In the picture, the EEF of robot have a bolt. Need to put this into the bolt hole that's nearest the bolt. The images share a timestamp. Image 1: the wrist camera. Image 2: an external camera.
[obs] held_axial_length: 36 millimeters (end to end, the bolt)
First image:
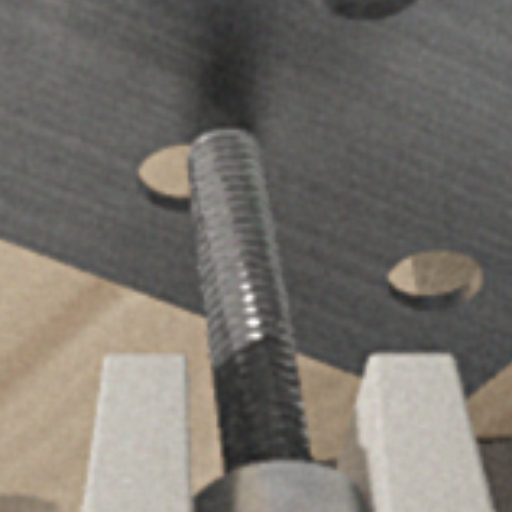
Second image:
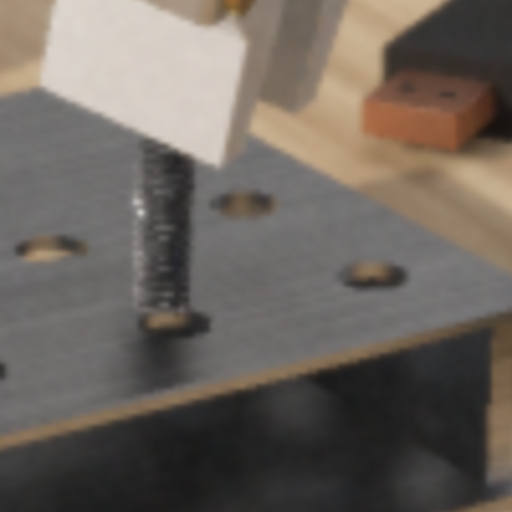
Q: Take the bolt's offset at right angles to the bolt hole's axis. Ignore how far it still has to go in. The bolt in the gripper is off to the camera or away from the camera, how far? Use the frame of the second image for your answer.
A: Away from the camera, 4 mm.
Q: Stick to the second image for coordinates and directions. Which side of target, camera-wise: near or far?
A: Far.
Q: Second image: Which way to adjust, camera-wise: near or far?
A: Near.
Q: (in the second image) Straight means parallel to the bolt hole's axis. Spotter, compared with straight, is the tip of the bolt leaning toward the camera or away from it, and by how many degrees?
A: Toward the camera, 3°
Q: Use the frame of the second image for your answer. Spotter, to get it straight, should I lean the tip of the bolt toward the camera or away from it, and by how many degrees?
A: Away from the camera, 3°
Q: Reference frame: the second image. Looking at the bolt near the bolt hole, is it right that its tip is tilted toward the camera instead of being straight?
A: Yes
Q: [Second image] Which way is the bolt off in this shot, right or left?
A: It's off to the left.
